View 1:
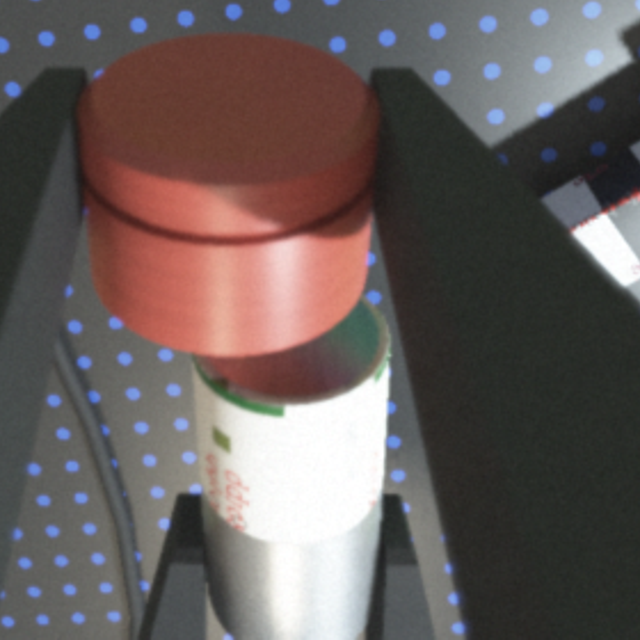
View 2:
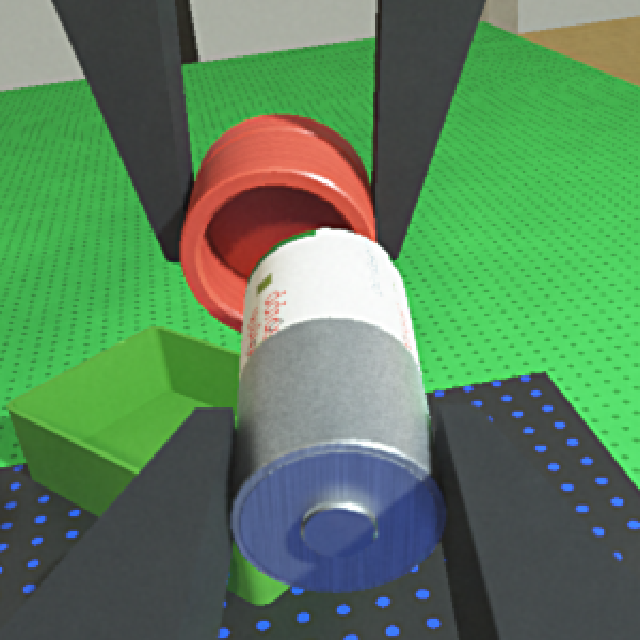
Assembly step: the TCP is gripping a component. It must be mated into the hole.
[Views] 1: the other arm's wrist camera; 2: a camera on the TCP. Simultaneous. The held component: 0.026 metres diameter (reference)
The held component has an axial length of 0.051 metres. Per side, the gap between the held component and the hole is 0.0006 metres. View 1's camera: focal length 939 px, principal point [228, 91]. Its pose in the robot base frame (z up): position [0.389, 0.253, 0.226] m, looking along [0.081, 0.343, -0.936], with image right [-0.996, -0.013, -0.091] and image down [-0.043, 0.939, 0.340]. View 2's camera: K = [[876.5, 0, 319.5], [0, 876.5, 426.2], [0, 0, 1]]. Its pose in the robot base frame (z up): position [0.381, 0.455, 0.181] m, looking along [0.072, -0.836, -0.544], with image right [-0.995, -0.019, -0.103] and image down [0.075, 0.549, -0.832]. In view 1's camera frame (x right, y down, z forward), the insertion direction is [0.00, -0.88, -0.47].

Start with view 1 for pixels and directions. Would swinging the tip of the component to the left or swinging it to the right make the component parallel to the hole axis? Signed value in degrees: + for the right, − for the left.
2

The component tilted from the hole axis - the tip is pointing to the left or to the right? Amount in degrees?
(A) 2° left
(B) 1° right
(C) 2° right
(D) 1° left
A

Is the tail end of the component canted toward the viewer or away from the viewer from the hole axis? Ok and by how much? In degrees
1° toward

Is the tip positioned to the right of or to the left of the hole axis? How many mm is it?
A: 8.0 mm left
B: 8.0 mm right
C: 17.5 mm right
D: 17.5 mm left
B

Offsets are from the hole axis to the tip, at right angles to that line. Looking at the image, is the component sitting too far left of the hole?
No

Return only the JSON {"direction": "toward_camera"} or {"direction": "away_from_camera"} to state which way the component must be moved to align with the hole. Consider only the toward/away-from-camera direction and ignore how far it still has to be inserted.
{"direction": "toward_camera"}
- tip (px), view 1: [289, 330]
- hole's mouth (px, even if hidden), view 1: [228, 259]
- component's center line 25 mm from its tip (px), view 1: [290, 466]
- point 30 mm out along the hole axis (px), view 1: [228, 431]
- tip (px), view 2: [324, 301]
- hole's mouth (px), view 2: [278, 261]
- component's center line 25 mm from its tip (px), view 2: [330, 395]
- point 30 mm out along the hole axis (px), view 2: [270, 367]
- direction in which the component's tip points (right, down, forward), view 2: [-0.03, -0.64, 0.76]
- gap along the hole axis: 11.9 mm
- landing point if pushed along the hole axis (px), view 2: [324, 263]
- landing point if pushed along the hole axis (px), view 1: [292, 258]

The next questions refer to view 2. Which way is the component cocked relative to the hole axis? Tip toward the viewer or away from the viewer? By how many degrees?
1° away
